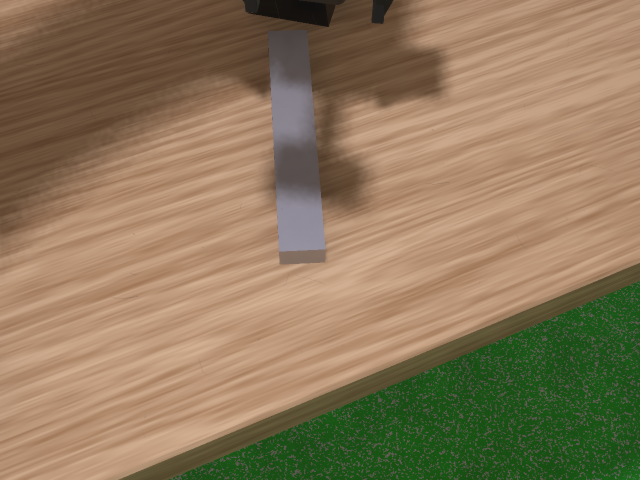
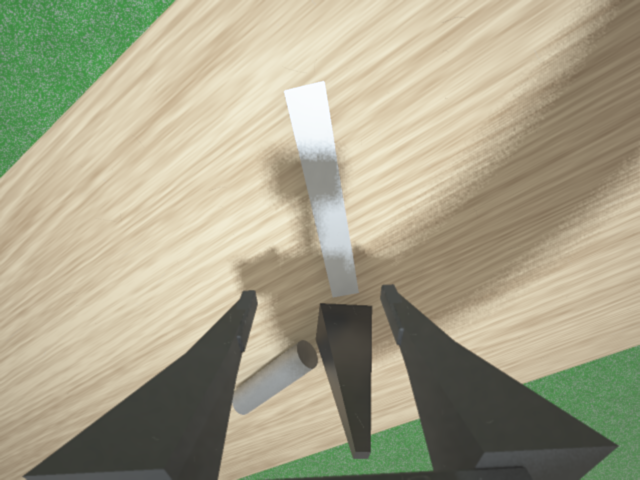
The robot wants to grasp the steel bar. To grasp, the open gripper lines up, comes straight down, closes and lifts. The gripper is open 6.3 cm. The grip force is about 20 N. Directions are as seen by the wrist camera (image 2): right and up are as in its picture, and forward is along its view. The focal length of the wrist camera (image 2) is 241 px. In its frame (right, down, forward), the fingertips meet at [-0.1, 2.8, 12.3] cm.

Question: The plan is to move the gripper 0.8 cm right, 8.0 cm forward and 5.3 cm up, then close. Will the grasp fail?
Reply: No
